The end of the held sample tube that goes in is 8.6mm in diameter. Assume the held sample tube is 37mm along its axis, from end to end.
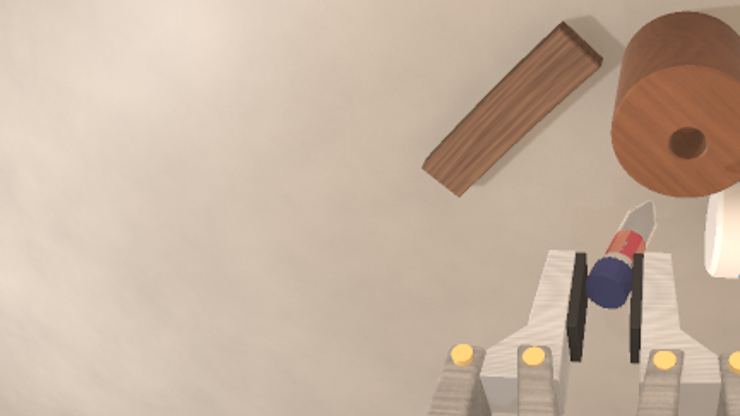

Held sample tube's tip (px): (650, 203)
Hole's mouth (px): (688, 144)
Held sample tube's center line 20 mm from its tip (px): (627, 248)
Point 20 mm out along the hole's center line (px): (689, 183)
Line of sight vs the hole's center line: 31°
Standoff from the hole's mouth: 15.1 mm
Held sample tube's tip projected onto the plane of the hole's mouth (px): (651, 172)
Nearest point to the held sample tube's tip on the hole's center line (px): (689, 173)
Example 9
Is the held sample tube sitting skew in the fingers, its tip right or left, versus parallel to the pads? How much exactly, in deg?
16° right
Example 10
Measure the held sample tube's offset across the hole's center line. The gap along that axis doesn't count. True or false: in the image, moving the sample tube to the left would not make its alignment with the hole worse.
False
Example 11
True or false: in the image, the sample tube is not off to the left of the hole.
False
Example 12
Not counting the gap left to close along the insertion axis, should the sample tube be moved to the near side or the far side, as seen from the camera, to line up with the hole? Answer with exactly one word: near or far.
near
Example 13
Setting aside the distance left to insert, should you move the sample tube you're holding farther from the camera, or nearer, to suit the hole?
Nearer
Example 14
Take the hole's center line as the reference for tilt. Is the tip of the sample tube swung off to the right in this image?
Yes.
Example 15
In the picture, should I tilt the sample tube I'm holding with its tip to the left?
Yes
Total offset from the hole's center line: 14.4 mm
